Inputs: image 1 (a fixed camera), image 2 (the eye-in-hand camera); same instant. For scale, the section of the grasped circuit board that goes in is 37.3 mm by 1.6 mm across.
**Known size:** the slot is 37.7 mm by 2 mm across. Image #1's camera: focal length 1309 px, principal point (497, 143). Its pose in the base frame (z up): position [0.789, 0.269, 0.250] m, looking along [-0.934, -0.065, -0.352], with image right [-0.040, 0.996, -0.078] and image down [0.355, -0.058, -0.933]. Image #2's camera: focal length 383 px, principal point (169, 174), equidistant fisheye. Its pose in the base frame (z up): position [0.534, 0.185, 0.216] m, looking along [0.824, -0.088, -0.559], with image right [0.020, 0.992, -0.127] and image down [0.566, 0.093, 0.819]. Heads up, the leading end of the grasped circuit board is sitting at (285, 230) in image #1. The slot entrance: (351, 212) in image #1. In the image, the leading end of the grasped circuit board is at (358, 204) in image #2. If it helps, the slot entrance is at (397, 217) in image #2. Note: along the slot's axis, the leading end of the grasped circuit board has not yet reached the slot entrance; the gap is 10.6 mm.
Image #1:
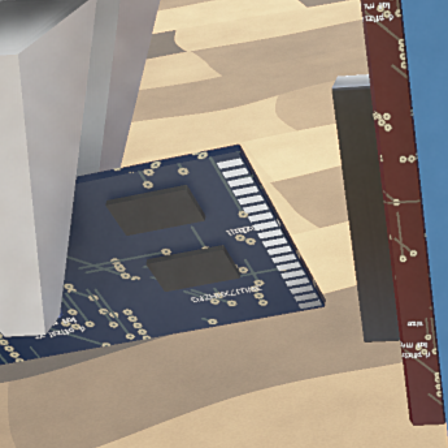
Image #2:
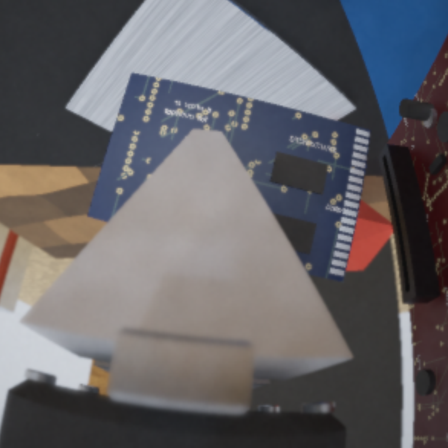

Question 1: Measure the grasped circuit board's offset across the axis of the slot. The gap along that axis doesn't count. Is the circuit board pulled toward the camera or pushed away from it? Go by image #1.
pushed
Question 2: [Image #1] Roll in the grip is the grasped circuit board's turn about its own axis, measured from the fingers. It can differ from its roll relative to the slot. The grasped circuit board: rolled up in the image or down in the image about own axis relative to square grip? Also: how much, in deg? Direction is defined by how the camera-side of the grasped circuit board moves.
24 degrees down
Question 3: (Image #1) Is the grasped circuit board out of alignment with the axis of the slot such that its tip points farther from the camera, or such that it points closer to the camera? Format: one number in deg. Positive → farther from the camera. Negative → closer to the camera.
-6
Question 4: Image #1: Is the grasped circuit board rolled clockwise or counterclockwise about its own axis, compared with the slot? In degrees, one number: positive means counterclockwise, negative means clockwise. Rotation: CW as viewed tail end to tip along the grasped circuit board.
-24
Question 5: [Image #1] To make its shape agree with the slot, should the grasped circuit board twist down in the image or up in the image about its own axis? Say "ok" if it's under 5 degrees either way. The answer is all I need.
up
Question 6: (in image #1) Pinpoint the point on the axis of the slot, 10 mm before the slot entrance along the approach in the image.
(286, 216)
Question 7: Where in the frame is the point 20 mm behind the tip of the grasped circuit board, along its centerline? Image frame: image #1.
(164, 253)
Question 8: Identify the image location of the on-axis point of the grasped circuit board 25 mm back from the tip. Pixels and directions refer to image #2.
(260, 179)
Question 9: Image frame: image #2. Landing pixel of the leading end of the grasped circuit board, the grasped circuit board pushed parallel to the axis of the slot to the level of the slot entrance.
(396, 207)
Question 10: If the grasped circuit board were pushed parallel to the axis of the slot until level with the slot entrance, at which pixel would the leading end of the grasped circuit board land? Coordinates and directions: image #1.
(353, 226)
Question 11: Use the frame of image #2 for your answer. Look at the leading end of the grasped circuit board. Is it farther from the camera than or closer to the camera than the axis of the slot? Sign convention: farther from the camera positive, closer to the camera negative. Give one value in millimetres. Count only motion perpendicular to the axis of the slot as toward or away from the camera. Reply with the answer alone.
0.8
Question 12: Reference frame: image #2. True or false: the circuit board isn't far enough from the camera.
False
